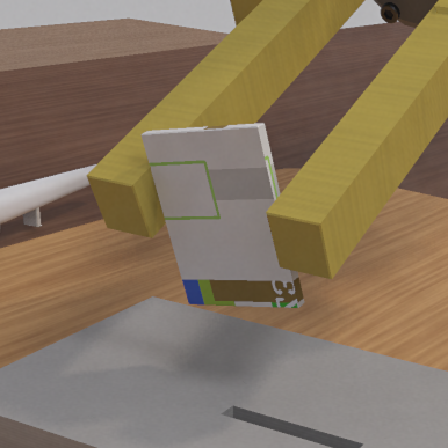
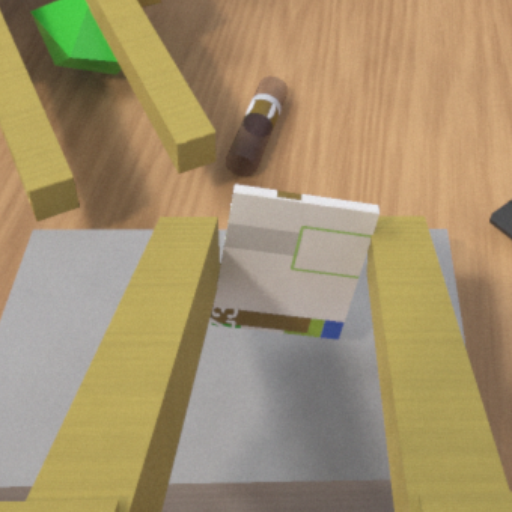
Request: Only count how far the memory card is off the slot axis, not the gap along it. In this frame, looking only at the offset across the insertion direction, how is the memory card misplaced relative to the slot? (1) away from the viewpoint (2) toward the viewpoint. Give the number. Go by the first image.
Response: 1
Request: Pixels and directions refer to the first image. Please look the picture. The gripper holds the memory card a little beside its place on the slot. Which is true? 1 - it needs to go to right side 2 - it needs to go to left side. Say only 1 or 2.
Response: 1
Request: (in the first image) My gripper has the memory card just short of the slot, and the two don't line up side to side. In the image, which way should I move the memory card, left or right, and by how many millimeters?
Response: Right, 8.2 mm
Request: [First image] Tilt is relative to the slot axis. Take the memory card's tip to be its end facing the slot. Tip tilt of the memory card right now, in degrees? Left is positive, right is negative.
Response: -13.6°
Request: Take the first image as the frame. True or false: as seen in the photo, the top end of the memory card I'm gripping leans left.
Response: True
